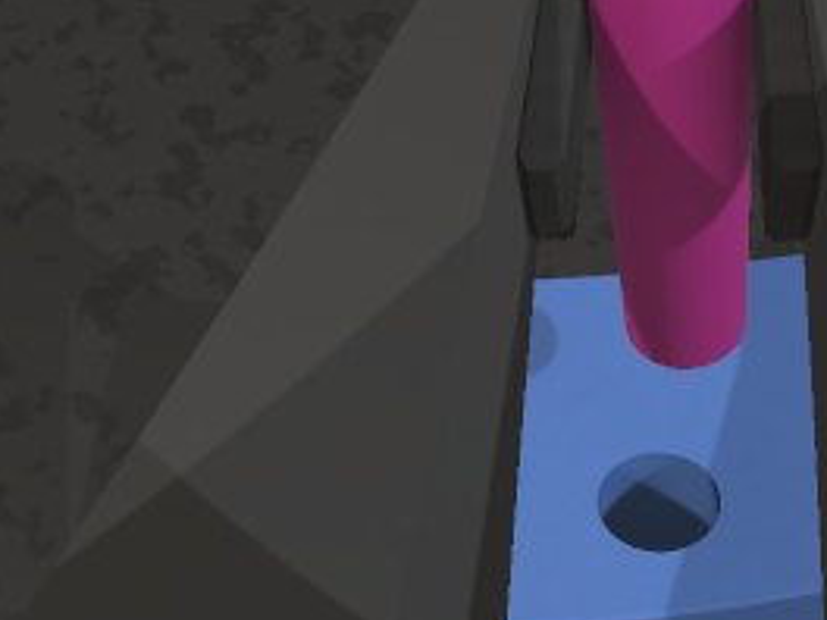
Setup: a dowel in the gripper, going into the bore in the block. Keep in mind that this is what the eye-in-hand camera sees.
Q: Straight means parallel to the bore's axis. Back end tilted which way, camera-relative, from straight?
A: Toward the camera.
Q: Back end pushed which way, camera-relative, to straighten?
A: Away from the camera.
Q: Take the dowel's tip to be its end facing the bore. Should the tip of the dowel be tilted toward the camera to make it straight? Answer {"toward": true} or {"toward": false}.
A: {"toward": true}
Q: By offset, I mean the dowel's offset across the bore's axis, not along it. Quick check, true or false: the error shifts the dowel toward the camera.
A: False
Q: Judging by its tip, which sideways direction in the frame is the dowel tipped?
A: Right
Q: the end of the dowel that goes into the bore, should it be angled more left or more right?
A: left
